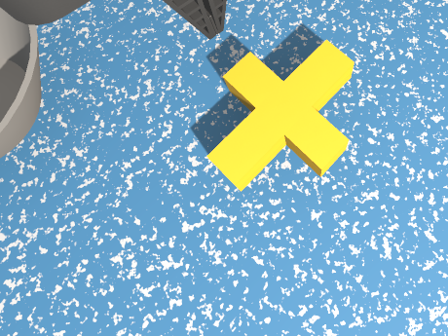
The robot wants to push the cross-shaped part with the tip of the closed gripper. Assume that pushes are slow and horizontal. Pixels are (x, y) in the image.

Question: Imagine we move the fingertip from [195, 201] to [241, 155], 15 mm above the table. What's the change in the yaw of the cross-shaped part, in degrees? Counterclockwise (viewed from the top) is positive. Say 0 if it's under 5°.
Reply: 0
